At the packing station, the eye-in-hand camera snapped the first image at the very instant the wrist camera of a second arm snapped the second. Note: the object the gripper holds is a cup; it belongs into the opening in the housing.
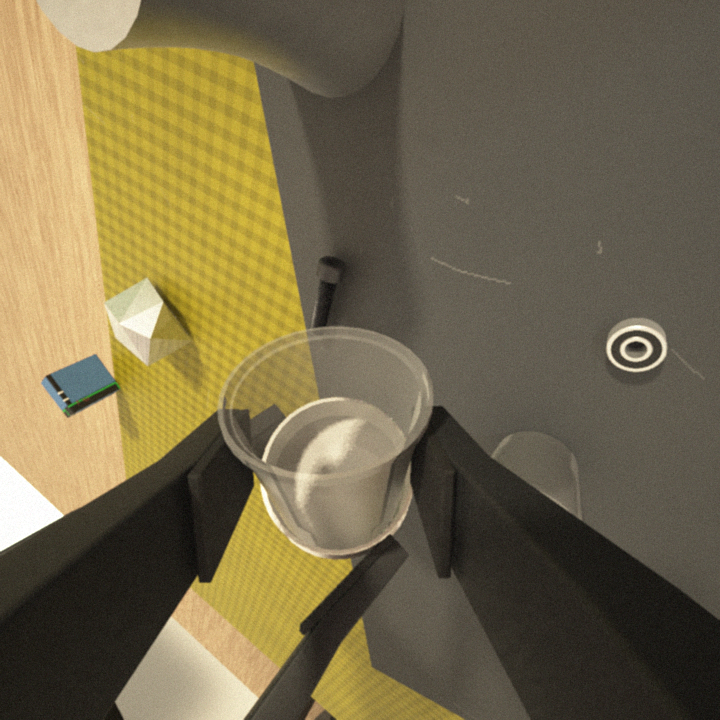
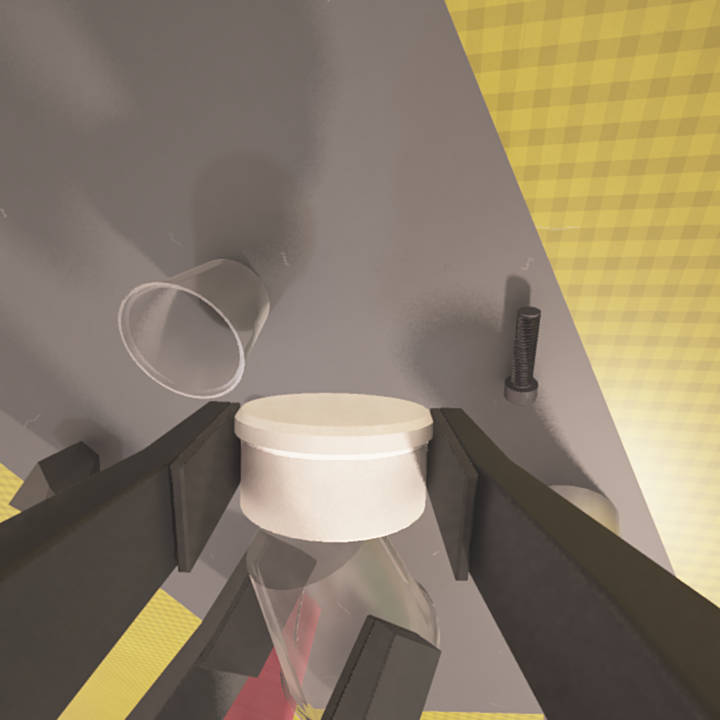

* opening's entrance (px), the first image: [337, 469]
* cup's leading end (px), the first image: [338, 491]
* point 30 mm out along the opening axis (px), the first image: [332, 447]
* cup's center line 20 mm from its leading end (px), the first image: [333, 446]
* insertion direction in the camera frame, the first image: [0.00, 0.41, 0.91]
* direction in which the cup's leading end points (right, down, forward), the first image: [0.04, 0.76, 0.65]
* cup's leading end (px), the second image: [309, 531]
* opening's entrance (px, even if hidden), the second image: [333, 497]
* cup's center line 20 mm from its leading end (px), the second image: [335, 588]
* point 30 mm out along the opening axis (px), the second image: [331, 607]
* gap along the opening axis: 7.2 mm
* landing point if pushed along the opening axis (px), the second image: [309, 503]
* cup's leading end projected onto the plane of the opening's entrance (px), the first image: [339, 494]
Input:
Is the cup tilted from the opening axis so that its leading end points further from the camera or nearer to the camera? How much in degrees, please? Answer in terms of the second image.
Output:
14 deg nearer
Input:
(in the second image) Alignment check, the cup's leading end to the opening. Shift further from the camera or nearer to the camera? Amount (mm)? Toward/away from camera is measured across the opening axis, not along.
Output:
4.0 mm further
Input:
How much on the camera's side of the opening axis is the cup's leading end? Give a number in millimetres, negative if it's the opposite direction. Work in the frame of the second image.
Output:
4.0
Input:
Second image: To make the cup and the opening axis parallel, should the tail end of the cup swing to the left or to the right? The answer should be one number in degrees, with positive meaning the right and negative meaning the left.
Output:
-21
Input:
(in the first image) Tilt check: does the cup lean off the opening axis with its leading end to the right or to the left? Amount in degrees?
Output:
2 deg right
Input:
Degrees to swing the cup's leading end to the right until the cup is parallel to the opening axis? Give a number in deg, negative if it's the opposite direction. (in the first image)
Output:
-2
